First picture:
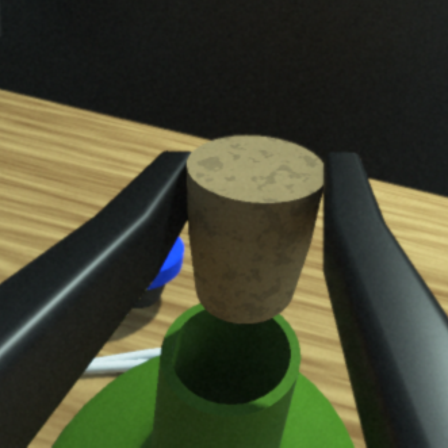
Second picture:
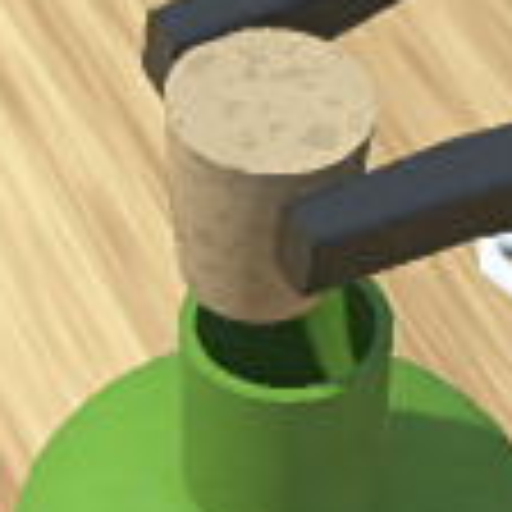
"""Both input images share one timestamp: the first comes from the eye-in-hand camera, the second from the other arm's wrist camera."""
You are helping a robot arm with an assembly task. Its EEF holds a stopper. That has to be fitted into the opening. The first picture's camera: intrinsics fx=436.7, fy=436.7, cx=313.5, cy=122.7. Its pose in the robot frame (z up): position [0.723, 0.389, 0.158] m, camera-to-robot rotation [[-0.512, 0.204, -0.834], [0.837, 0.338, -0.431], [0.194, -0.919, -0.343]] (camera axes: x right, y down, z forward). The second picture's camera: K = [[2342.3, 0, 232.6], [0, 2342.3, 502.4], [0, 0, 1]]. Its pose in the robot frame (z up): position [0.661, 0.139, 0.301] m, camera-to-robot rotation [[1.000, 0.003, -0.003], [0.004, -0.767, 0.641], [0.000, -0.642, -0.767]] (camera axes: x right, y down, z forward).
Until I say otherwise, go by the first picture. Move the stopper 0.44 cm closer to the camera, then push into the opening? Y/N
No. Swing the stopper's tail end 3° right, pivoting on its leading end. Then make that move, and push it straight in.
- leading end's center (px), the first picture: [245, 284]
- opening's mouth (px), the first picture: [233, 348]
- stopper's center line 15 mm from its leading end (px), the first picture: [252, 222]
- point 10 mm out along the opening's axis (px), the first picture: [239, 310]
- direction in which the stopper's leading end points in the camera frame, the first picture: [-0.14, 0.92, 0.37]
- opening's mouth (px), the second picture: [286, 321]
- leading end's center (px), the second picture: [256, 263]
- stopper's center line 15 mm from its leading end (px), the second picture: [263, 177]
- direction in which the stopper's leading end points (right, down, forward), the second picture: [-0.05, 0.61, 0.79]
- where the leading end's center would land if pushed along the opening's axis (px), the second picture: [256, 333]
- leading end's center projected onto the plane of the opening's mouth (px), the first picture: [237, 331]
